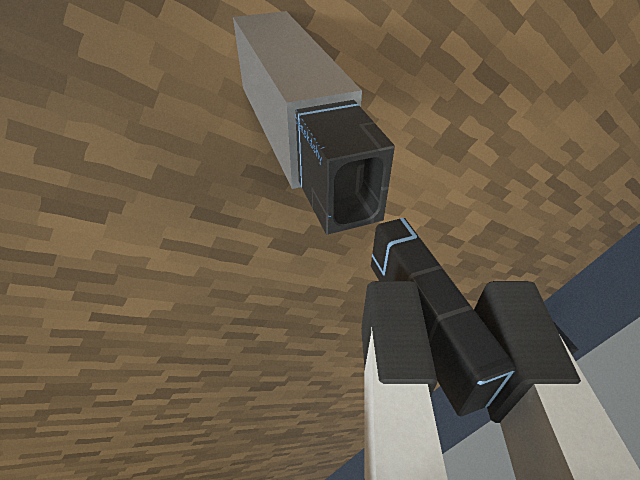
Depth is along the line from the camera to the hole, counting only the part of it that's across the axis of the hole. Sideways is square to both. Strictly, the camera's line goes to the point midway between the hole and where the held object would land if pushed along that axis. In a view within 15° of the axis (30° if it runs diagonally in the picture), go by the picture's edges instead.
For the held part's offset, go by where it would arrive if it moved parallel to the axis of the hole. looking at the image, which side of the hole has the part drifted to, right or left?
left
